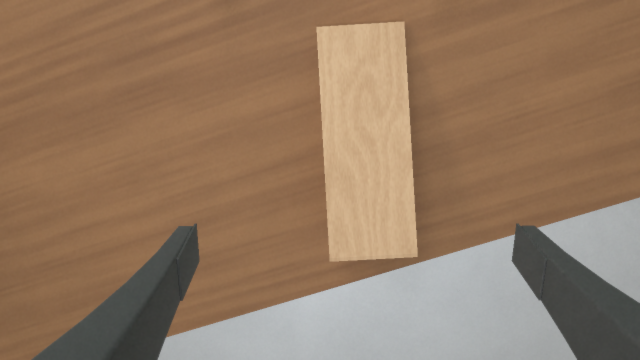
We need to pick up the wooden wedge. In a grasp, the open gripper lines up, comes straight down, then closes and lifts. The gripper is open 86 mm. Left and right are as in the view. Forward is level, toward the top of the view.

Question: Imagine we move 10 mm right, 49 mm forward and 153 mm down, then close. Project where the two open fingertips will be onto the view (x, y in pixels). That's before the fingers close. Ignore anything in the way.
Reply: [272, 21] and [445, 21]

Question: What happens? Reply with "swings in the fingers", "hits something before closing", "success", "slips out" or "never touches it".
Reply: never touches it
